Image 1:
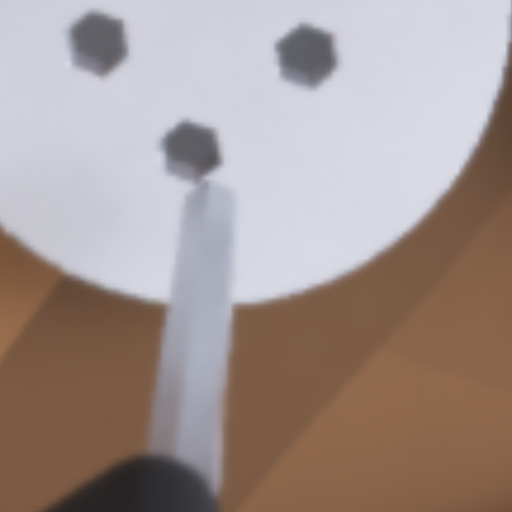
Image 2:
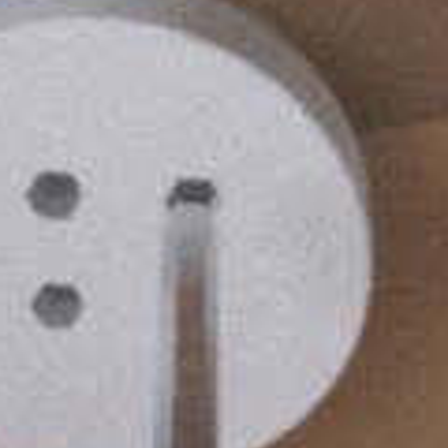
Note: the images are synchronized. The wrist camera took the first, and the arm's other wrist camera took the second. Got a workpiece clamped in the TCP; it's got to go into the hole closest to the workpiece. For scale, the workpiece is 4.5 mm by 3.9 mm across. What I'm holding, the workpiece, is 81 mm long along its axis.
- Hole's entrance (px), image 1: (189, 152)
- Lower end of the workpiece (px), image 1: (211, 205)
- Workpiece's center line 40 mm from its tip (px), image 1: (190, 399)
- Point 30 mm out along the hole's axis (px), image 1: (185, 263)
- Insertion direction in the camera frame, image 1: [-0.03, -0.40, 0.92]
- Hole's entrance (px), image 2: (195, 203)
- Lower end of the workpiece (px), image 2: (190, 222)
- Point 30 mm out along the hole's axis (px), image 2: (175, 399)
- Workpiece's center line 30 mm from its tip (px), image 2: (185, 436)
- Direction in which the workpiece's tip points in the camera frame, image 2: [0.01, -0.61, 0.79]
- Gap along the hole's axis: 8.2 mm
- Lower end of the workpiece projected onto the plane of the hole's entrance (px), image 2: (195, 175)
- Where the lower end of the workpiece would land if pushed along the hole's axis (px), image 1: (211, 177)
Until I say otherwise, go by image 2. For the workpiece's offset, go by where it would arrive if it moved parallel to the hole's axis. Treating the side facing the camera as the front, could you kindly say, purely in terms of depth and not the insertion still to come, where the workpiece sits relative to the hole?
In front of it
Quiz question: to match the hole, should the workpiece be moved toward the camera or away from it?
Away from it
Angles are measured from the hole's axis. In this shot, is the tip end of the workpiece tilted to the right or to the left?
It's tilted to the left.
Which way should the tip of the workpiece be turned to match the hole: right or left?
Right
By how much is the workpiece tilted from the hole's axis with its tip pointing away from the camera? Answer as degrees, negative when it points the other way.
0
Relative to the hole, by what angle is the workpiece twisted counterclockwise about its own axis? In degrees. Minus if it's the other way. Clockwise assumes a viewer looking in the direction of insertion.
-4
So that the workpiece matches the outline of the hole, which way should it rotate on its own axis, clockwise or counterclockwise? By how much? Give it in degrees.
Counterclockwise, 4°
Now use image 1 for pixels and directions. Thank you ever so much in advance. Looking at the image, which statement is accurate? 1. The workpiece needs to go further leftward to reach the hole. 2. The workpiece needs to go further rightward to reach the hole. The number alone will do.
1
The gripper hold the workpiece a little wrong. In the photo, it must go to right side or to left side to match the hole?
Left side
